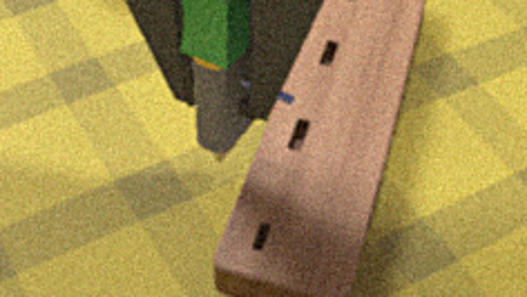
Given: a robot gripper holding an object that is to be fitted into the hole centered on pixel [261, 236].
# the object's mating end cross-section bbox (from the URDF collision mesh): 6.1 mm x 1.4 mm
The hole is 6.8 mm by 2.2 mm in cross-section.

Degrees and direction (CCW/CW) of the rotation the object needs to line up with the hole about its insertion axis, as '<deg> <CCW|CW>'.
14.9 CCW
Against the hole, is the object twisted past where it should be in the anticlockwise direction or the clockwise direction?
clockwise
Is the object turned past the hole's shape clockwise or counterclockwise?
clockwise
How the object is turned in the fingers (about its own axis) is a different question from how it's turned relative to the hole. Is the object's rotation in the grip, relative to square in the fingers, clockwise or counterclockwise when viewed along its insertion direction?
Clockwise
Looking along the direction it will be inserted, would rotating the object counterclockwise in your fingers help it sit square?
Yes
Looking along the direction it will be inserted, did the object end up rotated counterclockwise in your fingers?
No
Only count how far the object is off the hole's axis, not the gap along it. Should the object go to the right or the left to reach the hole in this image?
The right
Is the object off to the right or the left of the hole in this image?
The left
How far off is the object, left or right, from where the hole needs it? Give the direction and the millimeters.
8 mm left
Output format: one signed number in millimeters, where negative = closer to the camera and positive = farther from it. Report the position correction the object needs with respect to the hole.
-16
